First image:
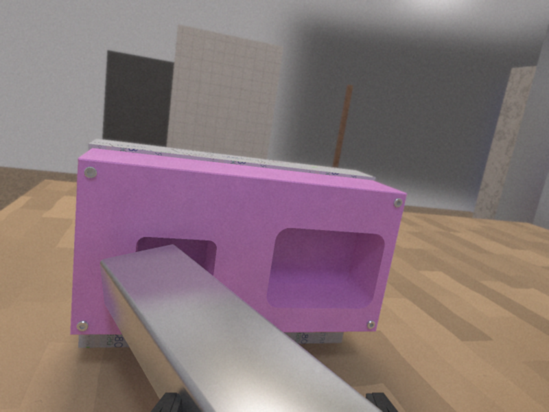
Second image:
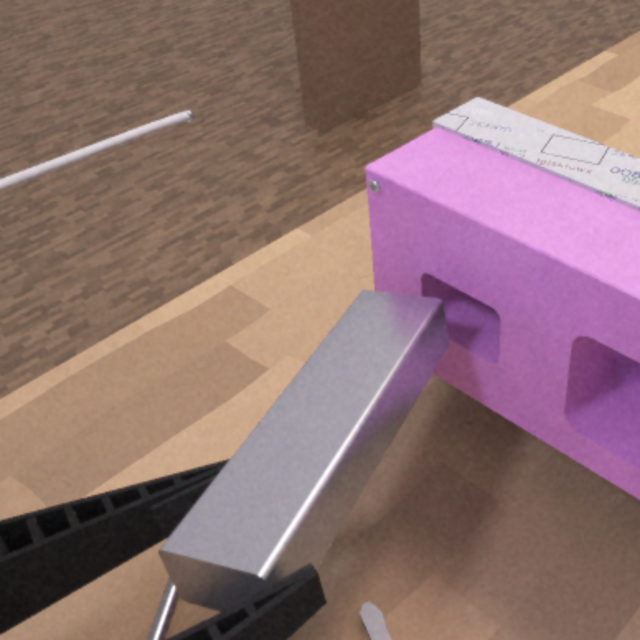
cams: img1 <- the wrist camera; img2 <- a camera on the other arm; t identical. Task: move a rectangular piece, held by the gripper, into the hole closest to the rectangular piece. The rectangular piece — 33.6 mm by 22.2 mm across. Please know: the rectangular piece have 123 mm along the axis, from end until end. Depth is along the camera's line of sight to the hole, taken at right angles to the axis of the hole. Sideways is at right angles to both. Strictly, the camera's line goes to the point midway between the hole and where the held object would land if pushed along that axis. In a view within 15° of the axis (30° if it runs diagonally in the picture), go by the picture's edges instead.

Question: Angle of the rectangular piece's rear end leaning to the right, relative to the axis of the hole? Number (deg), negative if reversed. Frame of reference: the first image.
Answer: 20

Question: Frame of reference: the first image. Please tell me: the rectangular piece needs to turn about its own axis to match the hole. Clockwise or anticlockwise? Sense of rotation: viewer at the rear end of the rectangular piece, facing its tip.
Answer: Clockwise

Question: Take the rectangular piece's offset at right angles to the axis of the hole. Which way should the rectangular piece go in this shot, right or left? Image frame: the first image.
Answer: It should go right.

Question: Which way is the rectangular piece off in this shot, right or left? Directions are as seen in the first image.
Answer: It's off to the left.
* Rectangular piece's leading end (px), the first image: [141, 274]
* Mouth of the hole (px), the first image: [175, 264]
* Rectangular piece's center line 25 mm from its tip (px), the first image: [161, 296]
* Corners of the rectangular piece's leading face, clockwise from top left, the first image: [99, 259], [175, 243], [178, 287], [104, 307]
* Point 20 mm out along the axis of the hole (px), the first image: [177, 281]
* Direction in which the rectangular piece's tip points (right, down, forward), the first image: [-0.58, -0.23, 0.79]
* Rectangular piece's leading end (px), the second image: [405, 318]
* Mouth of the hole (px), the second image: [459, 318]
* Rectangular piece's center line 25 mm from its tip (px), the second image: [376, 359]
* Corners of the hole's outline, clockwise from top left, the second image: [420, 269], [501, 312], [498, 367], [422, 323]
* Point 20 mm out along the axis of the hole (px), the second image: [423, 346]
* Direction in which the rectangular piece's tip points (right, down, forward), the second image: [0.35, -0.56, 0.75]
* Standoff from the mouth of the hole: 13.2 mm
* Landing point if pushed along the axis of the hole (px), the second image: [428, 301]
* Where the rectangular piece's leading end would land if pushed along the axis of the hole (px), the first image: [142, 263]

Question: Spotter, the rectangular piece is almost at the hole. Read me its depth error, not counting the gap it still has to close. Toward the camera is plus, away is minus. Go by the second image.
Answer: -9.5 mm

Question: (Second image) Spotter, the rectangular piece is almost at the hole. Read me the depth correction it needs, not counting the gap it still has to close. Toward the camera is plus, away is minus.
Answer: +9.5 mm
